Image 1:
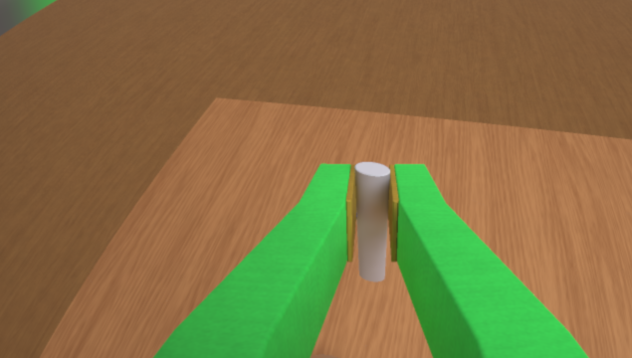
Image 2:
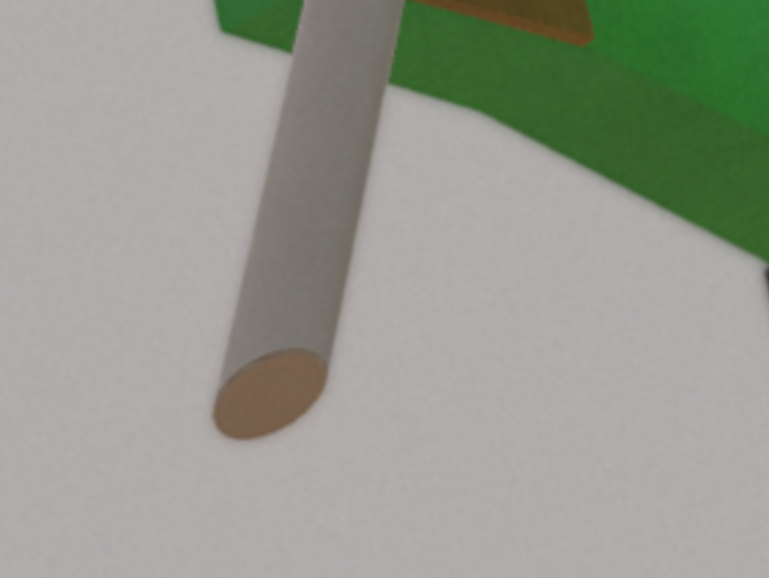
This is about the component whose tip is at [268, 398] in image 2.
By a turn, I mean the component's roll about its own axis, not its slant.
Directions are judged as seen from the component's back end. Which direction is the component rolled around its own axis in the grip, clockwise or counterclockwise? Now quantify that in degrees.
12 degrees clockwise
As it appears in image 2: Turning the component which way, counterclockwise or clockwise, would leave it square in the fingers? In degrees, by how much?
12 degrees clockwise
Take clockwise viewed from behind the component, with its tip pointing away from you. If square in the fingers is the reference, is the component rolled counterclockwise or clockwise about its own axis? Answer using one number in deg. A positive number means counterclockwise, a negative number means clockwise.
-12
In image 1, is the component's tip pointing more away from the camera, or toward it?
Away
